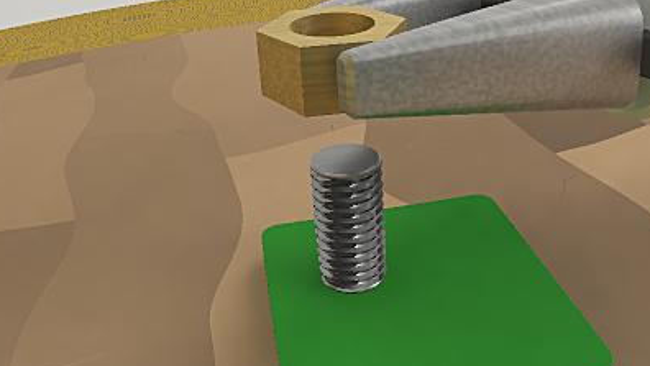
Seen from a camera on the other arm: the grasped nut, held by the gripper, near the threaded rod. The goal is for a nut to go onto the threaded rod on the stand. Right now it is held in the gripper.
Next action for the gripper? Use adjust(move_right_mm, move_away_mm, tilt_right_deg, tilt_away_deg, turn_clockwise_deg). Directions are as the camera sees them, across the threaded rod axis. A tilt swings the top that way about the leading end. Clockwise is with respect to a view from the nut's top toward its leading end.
adjust(1.1, 0.6, -1, 2, 0)

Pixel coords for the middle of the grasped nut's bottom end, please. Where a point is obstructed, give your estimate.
(334, 88)

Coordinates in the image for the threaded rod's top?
(345, 158)

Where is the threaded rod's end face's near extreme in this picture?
(346, 173)

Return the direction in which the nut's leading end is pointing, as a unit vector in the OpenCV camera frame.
[0.00, 0.88, 0.47]

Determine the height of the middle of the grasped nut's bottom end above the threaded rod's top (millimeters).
16.1 mm

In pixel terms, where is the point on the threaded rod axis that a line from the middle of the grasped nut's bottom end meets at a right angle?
(340, 87)

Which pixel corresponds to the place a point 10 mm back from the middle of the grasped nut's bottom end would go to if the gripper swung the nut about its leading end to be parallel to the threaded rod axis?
(331, 40)
